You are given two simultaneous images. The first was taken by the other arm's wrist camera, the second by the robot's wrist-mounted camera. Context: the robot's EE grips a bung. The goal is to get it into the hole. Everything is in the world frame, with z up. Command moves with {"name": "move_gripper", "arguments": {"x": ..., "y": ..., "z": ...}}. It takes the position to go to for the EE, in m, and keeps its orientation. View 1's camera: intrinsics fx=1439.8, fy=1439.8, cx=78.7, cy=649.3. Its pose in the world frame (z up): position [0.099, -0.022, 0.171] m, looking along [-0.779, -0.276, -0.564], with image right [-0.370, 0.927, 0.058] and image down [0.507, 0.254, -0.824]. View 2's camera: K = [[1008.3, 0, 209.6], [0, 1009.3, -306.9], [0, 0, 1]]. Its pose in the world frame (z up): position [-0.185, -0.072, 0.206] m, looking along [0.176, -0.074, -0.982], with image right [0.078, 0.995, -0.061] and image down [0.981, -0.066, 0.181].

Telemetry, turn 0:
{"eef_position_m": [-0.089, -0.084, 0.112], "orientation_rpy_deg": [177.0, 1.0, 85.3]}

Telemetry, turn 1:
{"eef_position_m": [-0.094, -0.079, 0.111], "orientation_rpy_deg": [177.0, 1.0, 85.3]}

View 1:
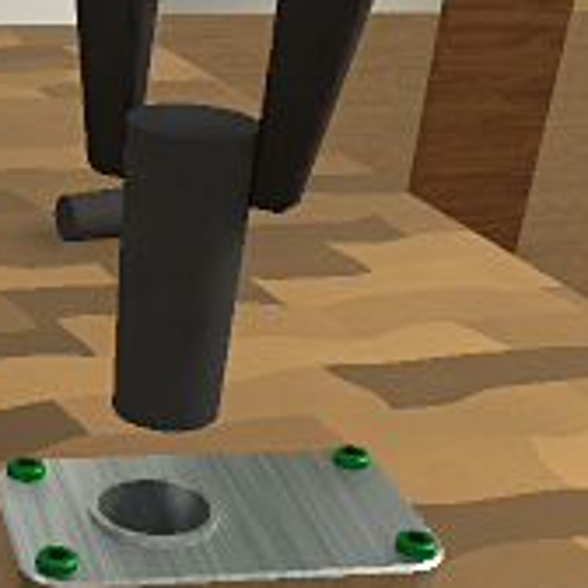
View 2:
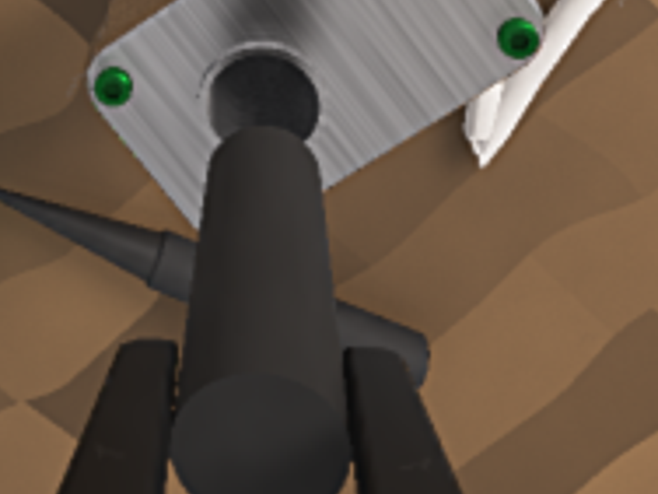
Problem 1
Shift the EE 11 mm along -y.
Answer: {"name": "move_gripper", "arguments": {"x": -0.094, "y": -0.090, "z": 0.111}}
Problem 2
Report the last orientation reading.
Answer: [177.0, 1.0, 85.3]
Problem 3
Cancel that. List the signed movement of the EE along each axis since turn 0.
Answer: [-0.005, 0.005, -0.001]
